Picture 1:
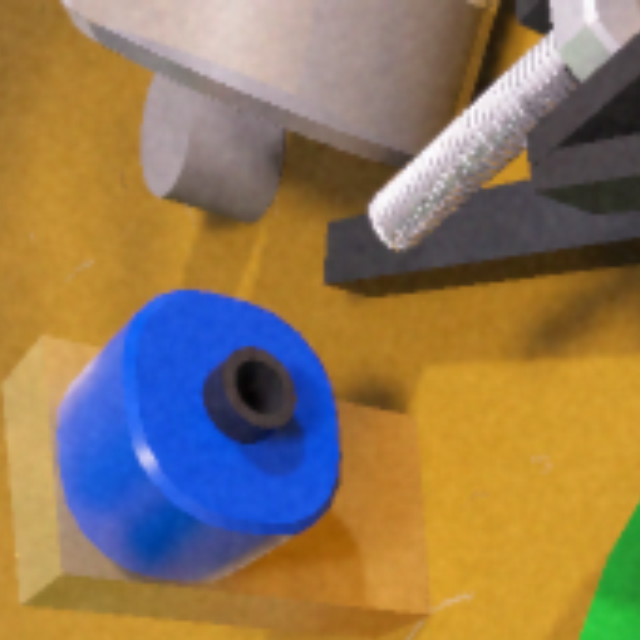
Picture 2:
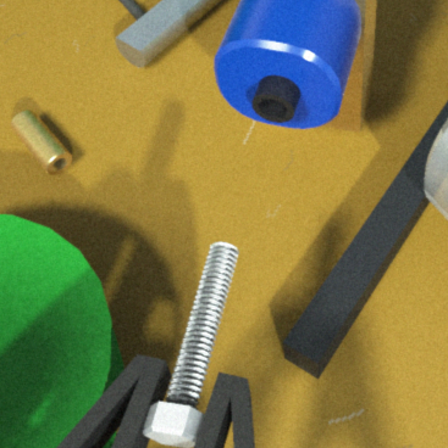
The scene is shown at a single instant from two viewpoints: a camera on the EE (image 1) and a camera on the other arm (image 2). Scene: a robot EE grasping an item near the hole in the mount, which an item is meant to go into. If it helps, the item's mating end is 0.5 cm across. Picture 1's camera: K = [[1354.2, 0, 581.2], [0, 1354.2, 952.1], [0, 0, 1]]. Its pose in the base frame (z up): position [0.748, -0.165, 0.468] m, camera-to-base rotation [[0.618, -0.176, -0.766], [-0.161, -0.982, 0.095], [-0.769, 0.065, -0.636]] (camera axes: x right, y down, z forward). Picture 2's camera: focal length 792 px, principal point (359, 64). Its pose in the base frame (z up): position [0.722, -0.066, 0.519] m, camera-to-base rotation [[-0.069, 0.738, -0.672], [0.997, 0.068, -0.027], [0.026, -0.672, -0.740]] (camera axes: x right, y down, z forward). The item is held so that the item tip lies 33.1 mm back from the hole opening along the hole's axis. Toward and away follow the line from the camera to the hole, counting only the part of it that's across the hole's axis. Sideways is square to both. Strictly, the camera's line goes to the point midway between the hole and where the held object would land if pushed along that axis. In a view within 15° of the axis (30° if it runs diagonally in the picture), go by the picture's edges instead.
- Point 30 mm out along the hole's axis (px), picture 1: (410, 265)
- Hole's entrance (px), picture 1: (260, 387)
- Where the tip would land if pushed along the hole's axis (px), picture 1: (227, 367)
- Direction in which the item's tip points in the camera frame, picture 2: [0.15, -0.76, 0.64]
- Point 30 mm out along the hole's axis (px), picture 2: (225, 241)
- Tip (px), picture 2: (225, 248)
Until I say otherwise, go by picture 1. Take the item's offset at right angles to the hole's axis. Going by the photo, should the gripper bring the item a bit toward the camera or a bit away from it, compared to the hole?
A bit away from the camera, 1.7 mm.
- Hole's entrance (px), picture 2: (272, 108)
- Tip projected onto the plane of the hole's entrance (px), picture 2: (278, 98)
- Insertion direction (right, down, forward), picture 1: [-0.63, 0.04, 0.77]
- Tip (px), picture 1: (392, 223)
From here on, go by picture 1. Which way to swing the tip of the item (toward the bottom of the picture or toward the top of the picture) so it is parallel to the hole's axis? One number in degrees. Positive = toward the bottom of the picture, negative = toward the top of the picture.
-1
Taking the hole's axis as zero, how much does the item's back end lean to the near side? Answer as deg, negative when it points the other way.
-4
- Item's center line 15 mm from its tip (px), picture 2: (200, 337)
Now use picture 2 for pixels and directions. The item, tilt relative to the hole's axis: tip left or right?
Left
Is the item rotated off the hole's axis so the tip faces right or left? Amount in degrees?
Left, 4 deg
